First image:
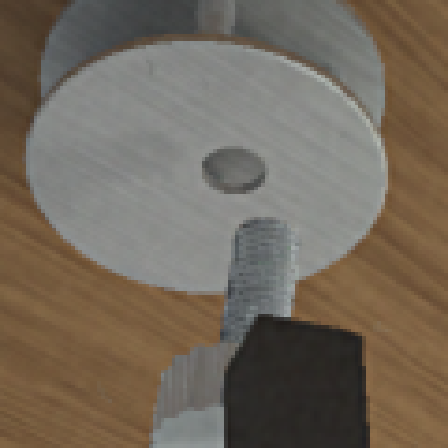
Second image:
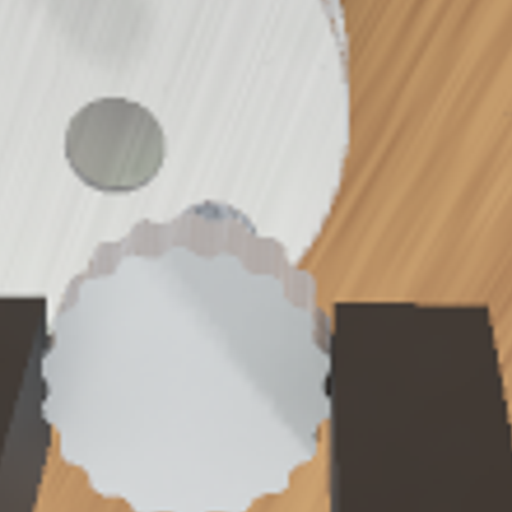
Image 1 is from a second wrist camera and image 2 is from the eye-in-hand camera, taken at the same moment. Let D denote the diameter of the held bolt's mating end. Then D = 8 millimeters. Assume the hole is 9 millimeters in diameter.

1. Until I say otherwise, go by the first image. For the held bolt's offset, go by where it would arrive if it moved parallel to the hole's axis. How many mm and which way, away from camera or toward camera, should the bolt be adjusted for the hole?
8.5 mm away from the camera.
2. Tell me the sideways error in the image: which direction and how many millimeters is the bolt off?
Right, 4.7 mm
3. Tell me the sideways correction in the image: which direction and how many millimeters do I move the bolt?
Left, 4.7 mm
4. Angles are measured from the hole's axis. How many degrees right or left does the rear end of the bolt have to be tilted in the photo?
4° right.
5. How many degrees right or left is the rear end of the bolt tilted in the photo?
4° left.
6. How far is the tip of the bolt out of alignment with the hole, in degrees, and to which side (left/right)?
4 degrees, right
